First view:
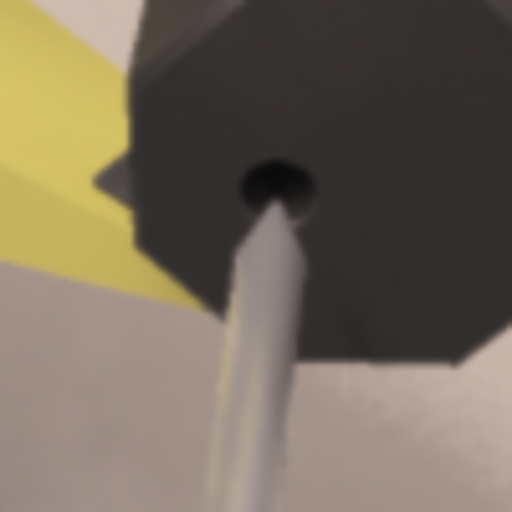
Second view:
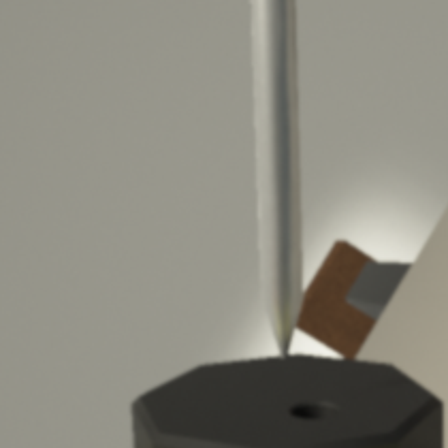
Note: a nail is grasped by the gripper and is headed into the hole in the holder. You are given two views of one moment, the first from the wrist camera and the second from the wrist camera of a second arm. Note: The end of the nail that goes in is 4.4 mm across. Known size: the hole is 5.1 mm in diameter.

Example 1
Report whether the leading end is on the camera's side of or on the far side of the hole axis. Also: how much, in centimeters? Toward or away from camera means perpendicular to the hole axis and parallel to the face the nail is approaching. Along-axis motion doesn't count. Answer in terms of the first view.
0.31 cm to the camera's side
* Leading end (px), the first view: x=276, y=206
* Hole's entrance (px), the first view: x=278, y=194
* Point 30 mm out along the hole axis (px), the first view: x=244, y=471
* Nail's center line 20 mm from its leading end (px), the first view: x=255, y=391
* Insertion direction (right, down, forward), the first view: [0.04, -0.55, 0.84]
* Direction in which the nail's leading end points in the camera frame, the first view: [0.04, -0.55, 0.84]
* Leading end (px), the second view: x=284, y=357
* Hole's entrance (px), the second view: x=314, y=410
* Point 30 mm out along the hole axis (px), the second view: x=307, y=129
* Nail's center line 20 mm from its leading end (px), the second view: x=278, y=168
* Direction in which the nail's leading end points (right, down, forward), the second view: [0.01, 0.98, 0.22]
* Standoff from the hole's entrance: 0.62 cm
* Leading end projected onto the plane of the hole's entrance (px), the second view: x=286, y=413
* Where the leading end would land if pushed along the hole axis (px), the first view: x=282, y=156
